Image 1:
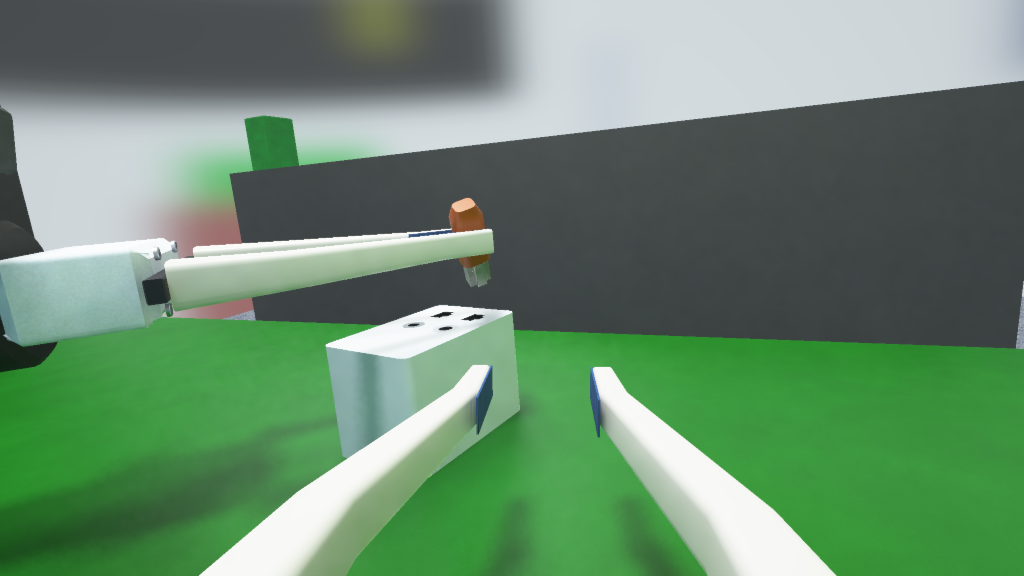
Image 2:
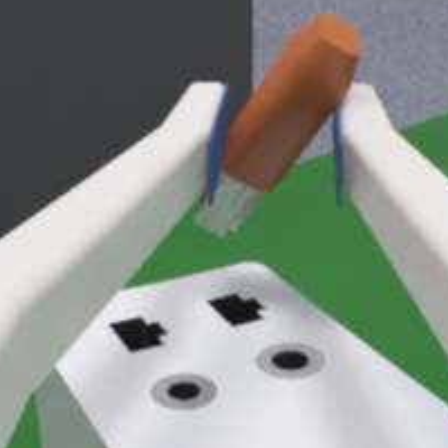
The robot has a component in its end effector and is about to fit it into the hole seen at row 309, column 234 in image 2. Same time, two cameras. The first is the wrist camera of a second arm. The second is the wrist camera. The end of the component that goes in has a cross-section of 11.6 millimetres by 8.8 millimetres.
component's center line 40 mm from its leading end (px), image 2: [316, 68]
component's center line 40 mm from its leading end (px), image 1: [466, 219]
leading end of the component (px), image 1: [478, 279]
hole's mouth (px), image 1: [472, 317]
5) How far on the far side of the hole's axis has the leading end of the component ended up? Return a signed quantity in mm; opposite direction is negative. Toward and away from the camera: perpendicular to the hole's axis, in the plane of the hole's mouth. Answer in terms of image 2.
7
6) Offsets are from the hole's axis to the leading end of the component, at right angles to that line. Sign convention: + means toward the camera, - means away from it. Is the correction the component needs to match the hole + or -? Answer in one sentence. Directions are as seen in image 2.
The correction is +.
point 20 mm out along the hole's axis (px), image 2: [233, 220]
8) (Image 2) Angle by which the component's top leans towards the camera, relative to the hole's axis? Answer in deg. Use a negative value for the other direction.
20.7
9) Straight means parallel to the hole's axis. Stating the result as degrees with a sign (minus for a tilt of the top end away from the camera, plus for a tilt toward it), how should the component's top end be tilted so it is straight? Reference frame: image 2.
-20.7°
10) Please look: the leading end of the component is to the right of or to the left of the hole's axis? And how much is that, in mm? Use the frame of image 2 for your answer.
left, 4 mm
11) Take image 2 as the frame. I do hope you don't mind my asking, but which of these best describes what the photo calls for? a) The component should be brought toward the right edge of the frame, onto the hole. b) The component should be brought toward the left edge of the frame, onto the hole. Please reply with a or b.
a
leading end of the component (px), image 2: [212, 212]
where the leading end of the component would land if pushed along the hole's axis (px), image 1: [481, 313]
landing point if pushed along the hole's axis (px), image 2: [214, 293]
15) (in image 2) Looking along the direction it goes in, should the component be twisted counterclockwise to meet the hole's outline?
Yes.
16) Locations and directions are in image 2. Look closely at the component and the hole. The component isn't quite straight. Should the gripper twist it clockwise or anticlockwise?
anticlockwise
